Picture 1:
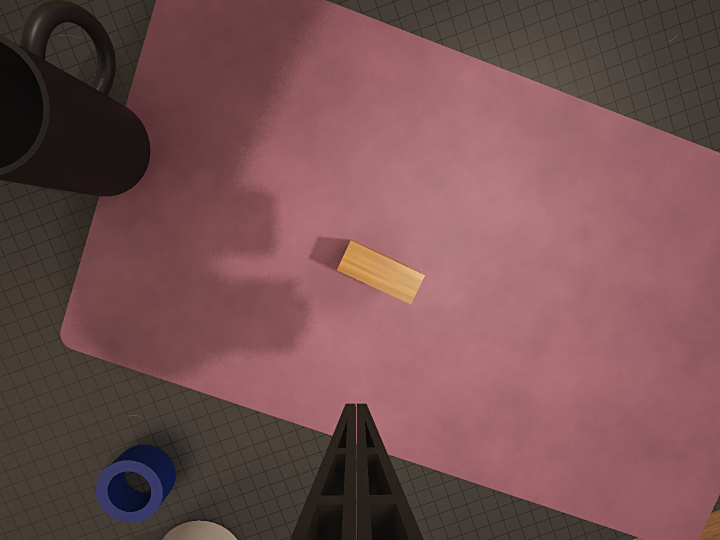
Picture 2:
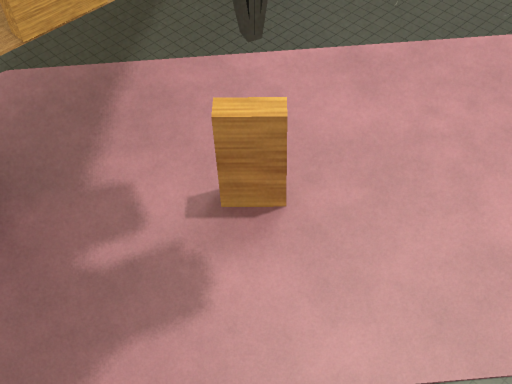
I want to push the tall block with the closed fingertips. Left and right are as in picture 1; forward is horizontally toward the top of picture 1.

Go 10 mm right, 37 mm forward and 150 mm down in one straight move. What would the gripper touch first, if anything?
The tall block
